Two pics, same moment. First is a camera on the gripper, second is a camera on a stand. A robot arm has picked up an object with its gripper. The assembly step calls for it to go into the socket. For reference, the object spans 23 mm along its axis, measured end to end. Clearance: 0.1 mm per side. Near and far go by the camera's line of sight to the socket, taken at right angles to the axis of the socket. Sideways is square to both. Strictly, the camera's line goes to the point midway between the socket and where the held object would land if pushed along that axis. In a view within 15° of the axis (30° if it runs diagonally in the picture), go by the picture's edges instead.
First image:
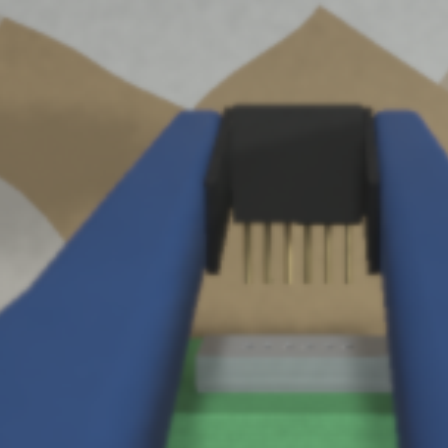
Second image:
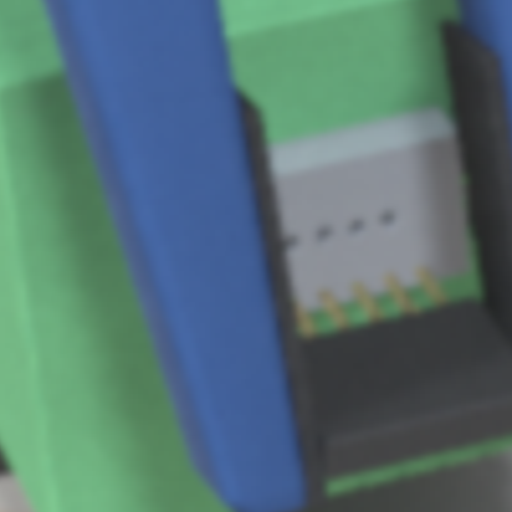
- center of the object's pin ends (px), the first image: [298, 283]
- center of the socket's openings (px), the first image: [298, 345]
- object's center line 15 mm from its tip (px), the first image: [297, 166]
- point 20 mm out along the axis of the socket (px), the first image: [297, 191]
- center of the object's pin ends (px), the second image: [340, 289]
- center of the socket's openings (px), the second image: [309, 239]
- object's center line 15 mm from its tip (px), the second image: [401, 385]
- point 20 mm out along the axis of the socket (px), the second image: [389, 364]
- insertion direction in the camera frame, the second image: [-0.36, -0.49, 0.79]
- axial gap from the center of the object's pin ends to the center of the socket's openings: 0.8 cm
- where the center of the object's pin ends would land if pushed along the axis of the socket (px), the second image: [308, 240]
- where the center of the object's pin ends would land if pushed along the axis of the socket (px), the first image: [298, 345]
